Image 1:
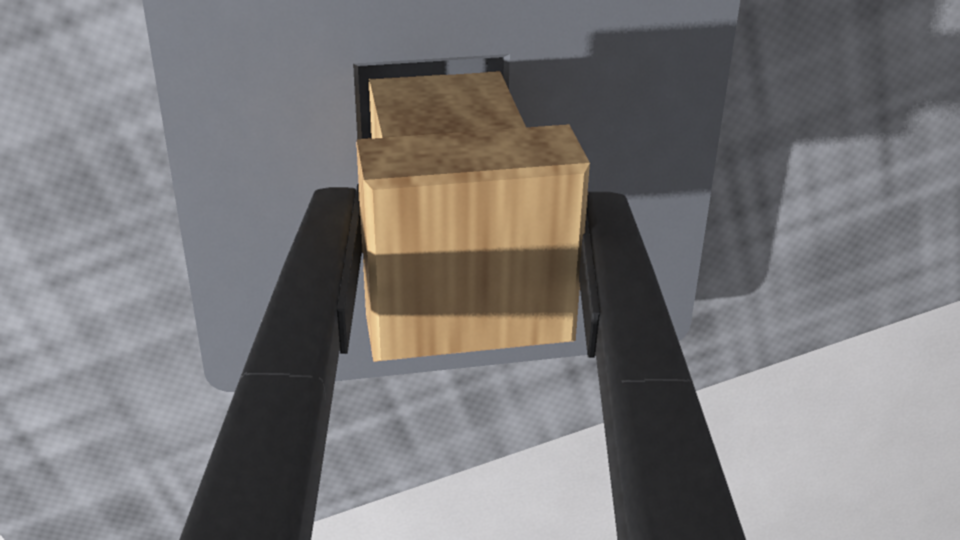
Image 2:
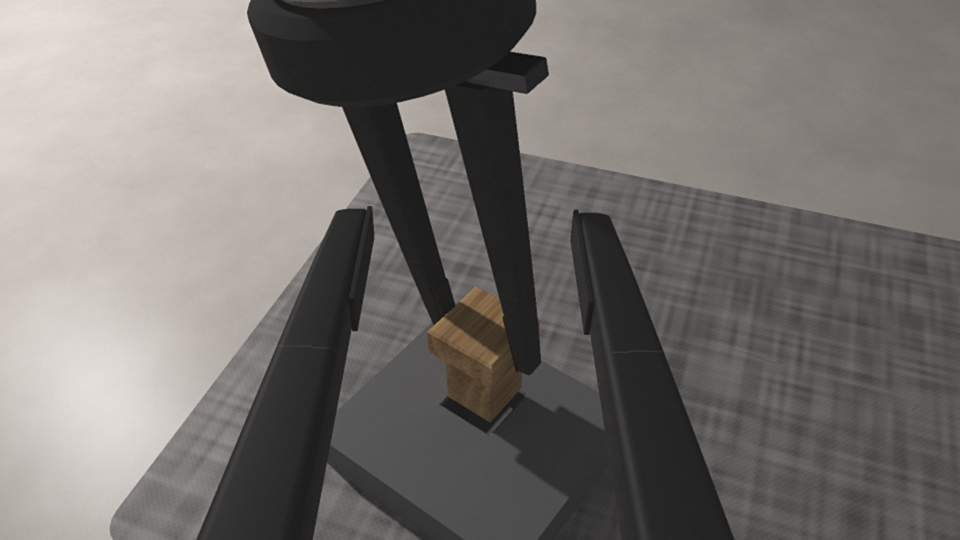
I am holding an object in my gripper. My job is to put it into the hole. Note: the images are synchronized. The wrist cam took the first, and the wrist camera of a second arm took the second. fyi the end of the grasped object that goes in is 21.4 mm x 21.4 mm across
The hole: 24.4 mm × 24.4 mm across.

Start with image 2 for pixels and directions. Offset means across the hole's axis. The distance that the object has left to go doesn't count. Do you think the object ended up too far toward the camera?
No
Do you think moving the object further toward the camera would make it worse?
No
